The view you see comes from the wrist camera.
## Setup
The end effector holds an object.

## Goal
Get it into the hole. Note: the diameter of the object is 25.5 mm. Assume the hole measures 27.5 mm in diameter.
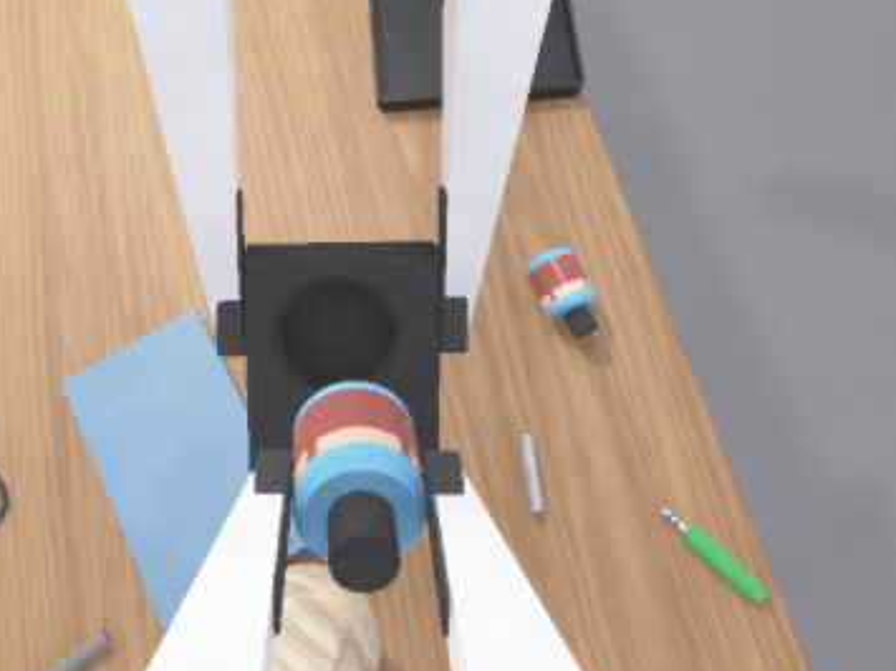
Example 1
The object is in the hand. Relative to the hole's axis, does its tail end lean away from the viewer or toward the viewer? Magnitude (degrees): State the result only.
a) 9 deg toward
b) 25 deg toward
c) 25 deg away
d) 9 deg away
d
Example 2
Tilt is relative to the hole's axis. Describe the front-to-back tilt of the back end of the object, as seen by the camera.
Leaning away from the camera
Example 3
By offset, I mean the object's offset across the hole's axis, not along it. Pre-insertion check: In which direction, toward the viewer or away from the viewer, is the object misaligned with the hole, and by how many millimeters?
Away from the viewer, 11.5 mm
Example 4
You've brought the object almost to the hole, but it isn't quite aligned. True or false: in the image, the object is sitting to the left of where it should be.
False
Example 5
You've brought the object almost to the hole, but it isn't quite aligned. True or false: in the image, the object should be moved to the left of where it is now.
True
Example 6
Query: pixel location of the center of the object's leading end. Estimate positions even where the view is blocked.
[353, 428]
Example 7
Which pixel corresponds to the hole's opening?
[335, 339]
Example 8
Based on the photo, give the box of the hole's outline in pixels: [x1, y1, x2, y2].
[278, 284, 392, 392]
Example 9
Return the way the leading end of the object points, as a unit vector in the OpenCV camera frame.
[-0.02, -0.32, 0.95]
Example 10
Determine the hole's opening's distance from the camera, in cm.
22.8 cm
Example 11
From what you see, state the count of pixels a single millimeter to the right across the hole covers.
4.2
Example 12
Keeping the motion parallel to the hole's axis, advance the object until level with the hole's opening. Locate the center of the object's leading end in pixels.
[348, 383]
